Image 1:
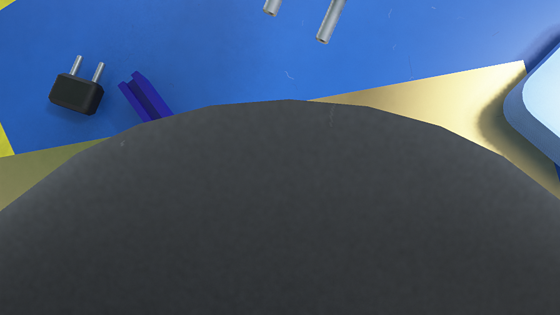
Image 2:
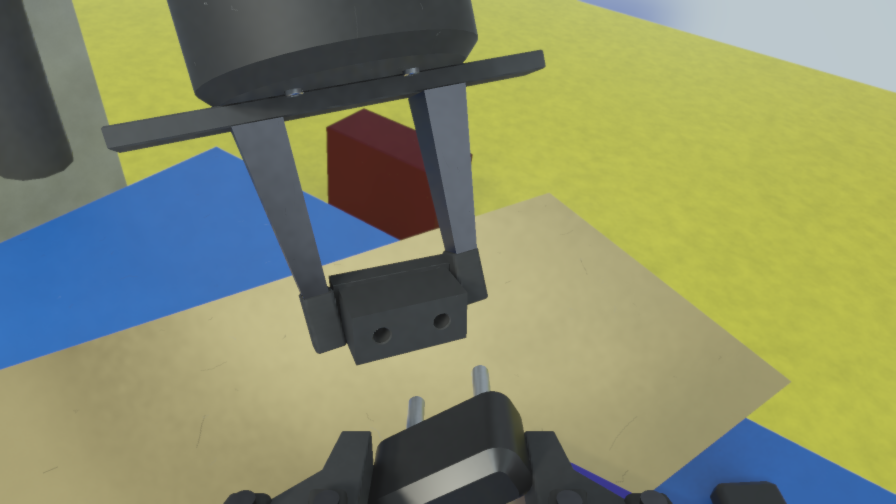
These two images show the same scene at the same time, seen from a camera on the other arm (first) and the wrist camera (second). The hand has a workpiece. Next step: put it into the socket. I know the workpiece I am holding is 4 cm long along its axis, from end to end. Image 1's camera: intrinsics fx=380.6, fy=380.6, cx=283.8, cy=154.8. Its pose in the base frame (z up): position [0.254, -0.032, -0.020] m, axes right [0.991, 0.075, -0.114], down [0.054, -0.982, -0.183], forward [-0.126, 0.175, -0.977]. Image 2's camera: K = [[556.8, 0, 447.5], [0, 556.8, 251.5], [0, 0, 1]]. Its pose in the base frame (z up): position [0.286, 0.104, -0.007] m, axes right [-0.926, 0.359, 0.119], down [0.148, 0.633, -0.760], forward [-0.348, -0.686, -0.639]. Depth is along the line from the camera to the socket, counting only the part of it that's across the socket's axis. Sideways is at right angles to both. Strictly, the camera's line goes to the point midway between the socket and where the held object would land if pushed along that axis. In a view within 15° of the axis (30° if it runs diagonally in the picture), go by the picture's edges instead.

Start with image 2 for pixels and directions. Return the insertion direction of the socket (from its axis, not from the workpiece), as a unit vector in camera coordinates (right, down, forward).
[-0.38, -0.43, 0.82]
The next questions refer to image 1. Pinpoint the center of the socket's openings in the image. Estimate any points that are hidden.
[292, 119]
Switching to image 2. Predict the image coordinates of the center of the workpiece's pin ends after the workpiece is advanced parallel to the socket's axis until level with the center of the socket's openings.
[412, 328]
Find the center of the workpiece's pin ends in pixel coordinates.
[448, 386]
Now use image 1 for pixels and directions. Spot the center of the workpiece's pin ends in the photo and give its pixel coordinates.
[295, 28]
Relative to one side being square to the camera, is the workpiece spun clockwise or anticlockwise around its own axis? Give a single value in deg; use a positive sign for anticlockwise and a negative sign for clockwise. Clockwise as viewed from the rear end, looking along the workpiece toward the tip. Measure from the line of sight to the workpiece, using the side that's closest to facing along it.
21
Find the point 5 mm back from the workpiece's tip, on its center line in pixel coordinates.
[302, 12]
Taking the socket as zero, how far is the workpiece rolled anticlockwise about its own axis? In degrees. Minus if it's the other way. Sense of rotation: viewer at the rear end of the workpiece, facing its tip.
29
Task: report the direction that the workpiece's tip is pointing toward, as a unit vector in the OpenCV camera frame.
[-0.41, 0.90, 0.18]
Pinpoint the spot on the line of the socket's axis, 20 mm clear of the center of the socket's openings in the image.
[294, 54]
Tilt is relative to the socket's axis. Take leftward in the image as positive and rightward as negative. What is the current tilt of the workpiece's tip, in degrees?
22°
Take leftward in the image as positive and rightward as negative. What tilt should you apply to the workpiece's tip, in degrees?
-22°
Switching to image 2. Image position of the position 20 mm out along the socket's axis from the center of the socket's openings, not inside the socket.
[437, 368]
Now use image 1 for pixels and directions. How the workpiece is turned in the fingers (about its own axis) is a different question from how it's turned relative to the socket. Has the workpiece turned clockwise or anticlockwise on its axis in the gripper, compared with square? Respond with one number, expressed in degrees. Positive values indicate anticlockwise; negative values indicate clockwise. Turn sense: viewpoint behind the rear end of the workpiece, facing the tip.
30
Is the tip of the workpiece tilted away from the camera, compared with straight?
Yes
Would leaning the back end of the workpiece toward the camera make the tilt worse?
Yes
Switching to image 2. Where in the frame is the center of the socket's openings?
[412, 328]
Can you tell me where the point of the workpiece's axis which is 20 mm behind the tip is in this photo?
[448, 440]
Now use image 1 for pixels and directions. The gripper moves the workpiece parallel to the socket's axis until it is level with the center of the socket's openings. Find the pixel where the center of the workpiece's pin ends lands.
[292, 119]
